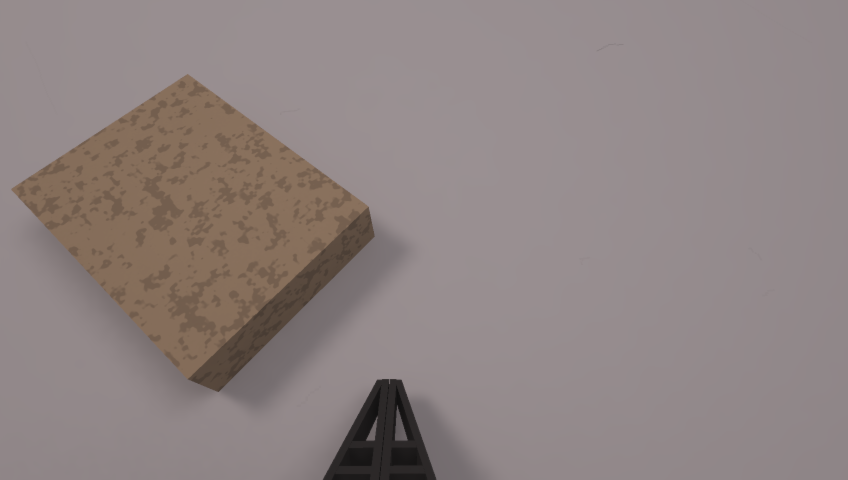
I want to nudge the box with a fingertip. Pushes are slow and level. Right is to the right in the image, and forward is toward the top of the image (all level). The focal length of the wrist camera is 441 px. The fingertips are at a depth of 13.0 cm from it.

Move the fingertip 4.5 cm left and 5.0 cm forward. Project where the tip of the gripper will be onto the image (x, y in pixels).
[266, 240]

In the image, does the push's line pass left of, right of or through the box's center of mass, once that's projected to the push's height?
Right of it

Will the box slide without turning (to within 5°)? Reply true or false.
false
